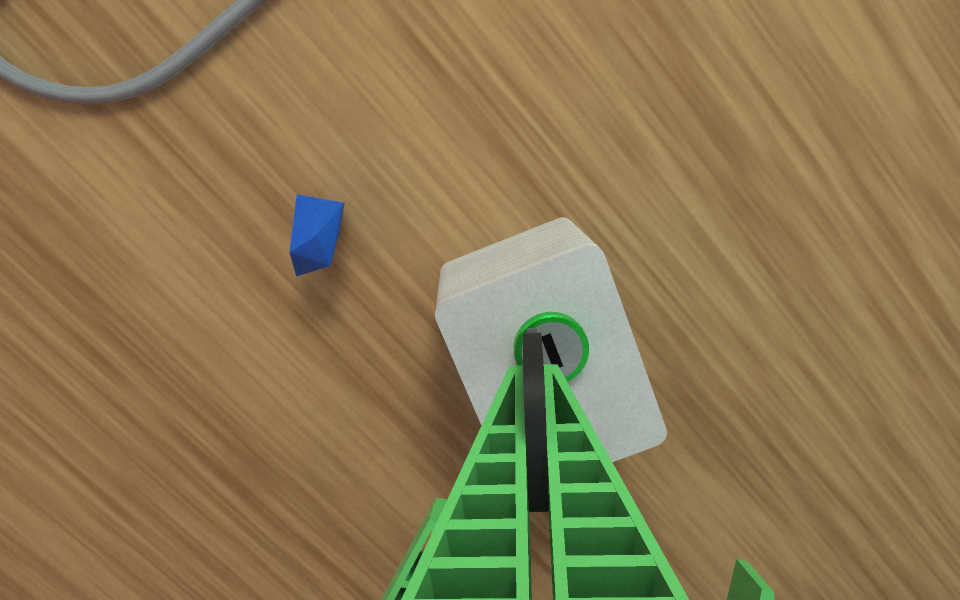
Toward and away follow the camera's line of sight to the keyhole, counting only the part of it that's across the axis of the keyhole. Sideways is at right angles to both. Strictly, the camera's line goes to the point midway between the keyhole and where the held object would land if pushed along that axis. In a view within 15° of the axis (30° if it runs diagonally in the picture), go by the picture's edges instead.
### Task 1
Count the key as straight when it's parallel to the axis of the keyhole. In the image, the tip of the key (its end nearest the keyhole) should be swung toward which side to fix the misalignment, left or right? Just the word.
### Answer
left
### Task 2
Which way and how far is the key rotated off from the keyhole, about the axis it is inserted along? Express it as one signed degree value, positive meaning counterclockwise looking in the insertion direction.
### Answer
-18°
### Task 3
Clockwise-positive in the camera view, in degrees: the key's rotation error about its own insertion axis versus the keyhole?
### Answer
18°
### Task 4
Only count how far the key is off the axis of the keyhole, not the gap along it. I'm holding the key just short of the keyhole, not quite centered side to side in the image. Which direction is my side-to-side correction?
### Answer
Rightward.
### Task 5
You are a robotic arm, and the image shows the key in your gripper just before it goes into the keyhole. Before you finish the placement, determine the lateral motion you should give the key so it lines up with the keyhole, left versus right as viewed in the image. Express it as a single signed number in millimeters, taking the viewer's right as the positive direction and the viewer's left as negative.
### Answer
+3.0 mm
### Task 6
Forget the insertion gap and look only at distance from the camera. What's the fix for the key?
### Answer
Move it away from the camera.
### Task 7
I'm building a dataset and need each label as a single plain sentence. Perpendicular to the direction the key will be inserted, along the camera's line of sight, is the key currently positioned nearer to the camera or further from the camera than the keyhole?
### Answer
It is positioned nearer to the camera.
